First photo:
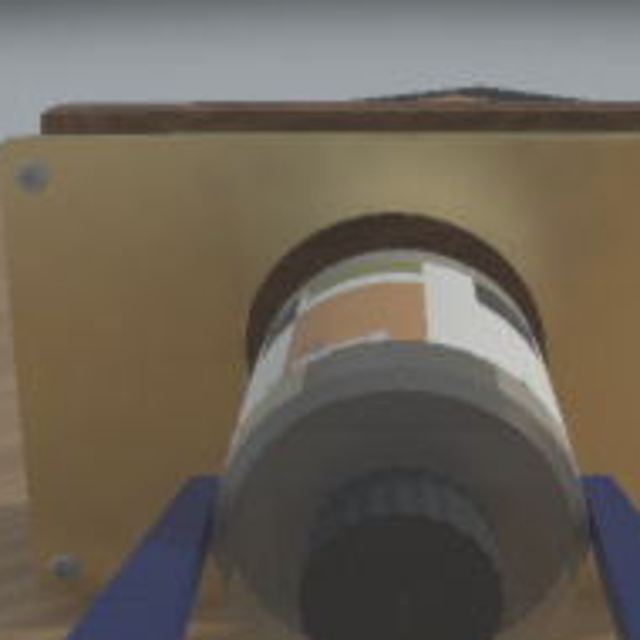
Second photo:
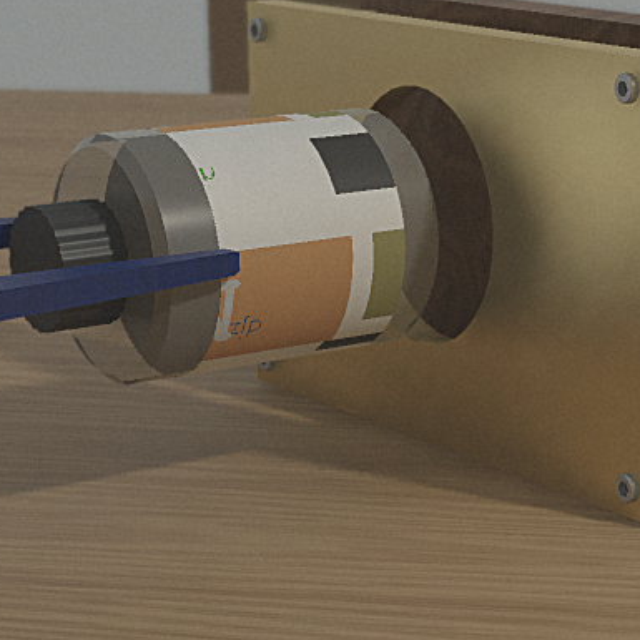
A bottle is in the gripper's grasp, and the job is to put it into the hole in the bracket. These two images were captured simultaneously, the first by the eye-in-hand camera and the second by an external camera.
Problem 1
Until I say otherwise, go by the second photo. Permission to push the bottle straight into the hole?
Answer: Yes. It's lined up and straight, so push it straight in.
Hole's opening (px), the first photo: (393, 362)
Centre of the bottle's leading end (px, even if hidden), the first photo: (399, 384)
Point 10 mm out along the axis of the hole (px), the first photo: (393, 383)
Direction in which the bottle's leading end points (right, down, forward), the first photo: [-0.01, -0.22, 0.98]
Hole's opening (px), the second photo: (417, 215)
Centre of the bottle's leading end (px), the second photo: (379, 224)
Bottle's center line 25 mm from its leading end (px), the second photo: (262, 239)
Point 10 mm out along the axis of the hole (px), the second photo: (373, 221)
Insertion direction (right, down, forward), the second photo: [0.79, -0.11, 0.60]
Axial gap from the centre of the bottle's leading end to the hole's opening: 9.3 mm
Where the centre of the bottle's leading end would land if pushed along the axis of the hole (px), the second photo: (420, 218)
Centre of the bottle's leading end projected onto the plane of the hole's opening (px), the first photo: (399, 365)
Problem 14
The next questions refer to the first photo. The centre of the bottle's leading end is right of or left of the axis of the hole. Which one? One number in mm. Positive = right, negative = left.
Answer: +1.0
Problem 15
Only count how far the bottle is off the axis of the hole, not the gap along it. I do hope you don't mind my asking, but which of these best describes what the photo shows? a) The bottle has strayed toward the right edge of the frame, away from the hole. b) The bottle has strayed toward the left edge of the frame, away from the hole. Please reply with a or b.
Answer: a
